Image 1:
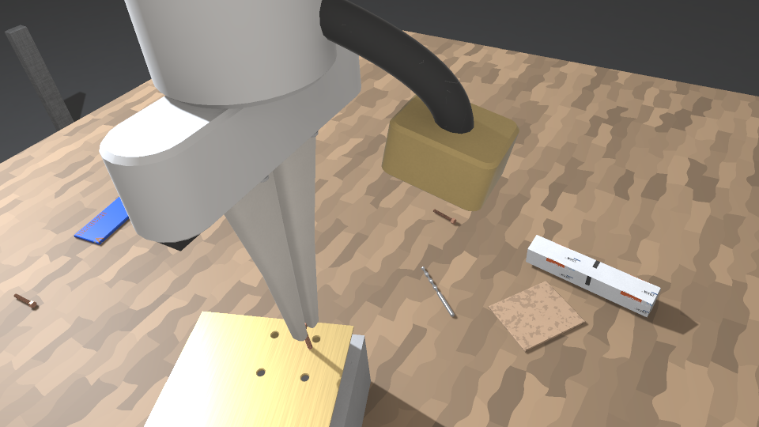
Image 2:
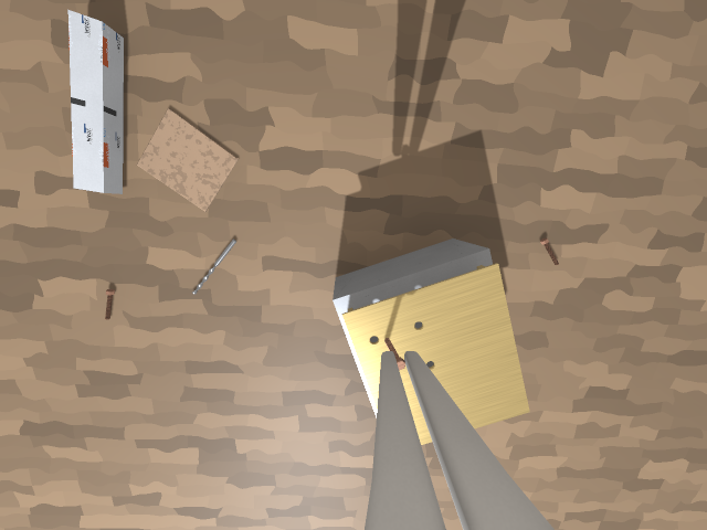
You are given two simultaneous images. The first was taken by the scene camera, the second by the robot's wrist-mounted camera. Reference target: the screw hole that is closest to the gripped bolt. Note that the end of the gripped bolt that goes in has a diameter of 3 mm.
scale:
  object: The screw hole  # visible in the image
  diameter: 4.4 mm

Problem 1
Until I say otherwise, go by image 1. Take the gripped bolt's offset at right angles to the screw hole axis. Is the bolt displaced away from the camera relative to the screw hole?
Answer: No

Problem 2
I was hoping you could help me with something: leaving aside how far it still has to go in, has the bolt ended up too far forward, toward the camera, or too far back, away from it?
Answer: forward

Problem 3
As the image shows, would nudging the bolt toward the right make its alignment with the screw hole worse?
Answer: No
